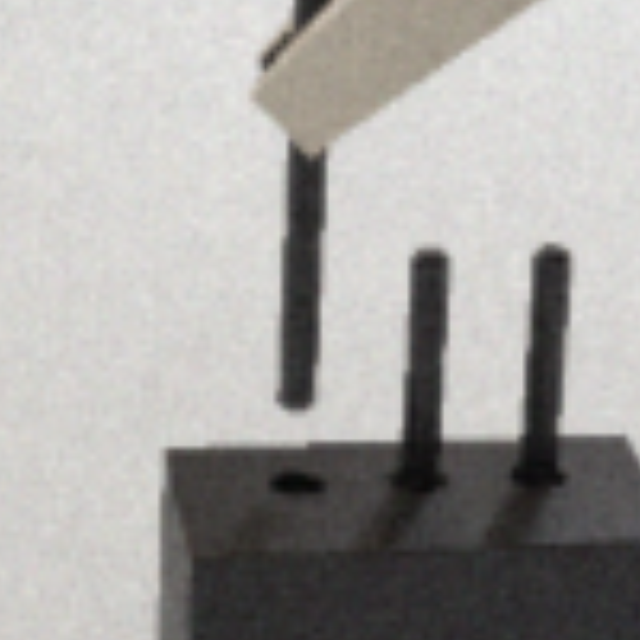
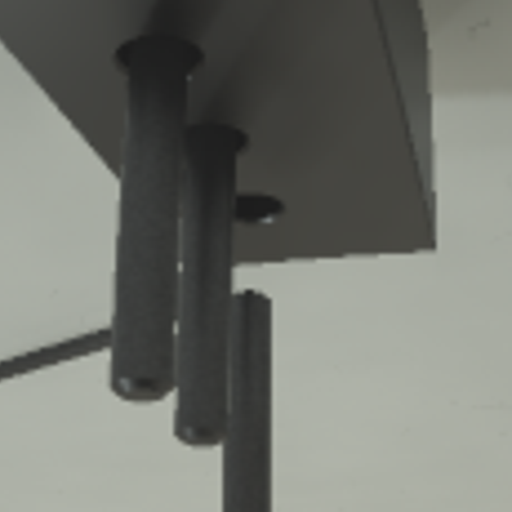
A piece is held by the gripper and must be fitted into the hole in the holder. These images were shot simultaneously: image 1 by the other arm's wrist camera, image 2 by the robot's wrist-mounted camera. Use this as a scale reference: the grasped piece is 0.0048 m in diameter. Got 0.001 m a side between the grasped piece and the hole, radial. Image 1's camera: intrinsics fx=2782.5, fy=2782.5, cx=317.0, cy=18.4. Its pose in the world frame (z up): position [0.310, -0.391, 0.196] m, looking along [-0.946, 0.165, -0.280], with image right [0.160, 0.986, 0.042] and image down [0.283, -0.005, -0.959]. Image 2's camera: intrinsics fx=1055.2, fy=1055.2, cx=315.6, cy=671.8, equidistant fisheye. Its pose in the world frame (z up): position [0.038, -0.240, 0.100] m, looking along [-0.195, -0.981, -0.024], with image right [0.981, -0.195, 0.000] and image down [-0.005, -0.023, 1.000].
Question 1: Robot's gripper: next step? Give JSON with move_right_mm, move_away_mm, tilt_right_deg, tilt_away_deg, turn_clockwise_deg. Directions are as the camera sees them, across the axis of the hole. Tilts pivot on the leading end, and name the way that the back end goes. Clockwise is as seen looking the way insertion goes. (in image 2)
{"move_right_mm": 0.0, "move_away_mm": -0.6, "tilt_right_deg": 0, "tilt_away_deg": 0, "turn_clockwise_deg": 0}
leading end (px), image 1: (296, 406)
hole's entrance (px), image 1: (298, 482)
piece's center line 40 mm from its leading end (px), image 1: (310, 84)
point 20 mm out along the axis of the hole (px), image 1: (305, 327)
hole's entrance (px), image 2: (250, 209)
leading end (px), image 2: (249, 296)
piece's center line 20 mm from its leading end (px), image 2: (246, 484)
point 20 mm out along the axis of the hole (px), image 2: (247, 387)
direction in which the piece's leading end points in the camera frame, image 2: [0.00, -1.00, 0.02]
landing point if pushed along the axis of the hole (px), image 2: (250, 211)
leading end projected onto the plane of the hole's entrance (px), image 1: (293, 482)
